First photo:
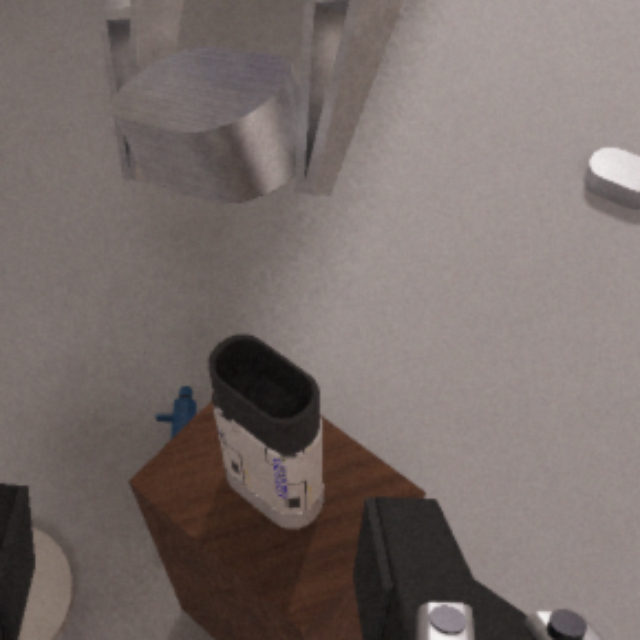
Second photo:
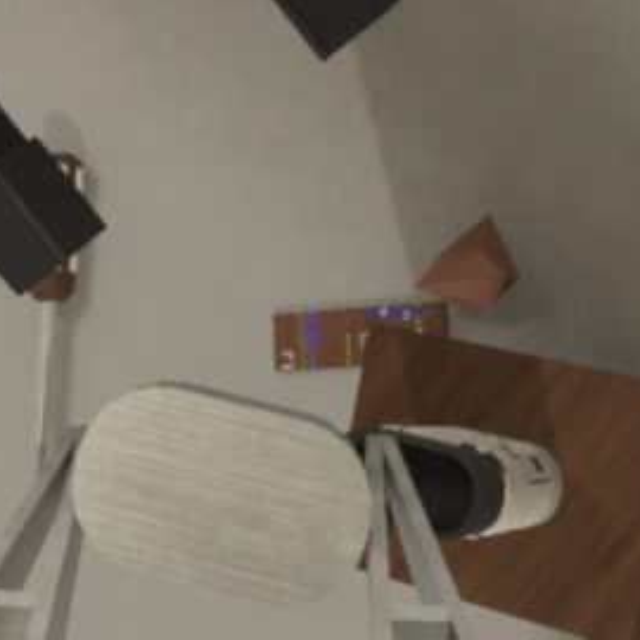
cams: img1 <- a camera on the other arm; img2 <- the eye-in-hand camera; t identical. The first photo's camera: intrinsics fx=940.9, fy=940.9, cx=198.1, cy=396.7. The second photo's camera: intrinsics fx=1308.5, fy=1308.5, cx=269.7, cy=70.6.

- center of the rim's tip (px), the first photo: (263, 377)
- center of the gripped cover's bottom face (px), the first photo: (226, 157)
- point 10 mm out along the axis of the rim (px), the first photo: (260, 353)
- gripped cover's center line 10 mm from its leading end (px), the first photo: (202, 100)
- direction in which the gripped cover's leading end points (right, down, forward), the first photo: [0.37, 0.68, 0.63]
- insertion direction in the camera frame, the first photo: [0.11, 0.50, 0.86]
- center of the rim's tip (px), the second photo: (402, 483)
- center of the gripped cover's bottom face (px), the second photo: (228, 480)
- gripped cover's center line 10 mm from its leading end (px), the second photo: (222, 492)
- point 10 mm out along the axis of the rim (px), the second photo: (382, 485)
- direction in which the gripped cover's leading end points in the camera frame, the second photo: [0.03, 0.18, 0.98]
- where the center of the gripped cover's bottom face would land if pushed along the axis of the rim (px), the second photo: (409, 469)
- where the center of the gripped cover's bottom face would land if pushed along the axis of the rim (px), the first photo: (253, 383)
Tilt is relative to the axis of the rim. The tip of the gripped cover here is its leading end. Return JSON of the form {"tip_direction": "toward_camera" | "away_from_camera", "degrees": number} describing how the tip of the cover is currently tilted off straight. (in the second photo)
{"tip_direction": "away_from_camera", "degrees": 21}
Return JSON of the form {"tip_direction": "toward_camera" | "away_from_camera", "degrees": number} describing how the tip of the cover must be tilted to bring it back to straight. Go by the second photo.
{"tip_direction": "toward_camera", "degrees": 21}
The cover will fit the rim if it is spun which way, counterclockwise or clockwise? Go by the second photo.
counterclockwise
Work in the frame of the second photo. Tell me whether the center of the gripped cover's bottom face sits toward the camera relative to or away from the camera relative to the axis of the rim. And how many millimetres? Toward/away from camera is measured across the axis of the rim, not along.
toward, 1.4 mm
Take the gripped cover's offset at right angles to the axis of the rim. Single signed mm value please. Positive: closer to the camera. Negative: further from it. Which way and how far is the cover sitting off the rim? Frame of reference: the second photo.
1.4
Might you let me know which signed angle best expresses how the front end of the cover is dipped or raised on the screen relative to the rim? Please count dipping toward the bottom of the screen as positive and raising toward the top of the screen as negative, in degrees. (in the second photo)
-7°
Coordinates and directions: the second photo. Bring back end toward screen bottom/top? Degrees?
Toward screen top, 7°
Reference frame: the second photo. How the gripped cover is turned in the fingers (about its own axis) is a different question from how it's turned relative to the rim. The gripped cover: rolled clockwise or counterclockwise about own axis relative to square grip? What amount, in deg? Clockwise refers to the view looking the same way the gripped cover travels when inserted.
clockwise, 12 degrees
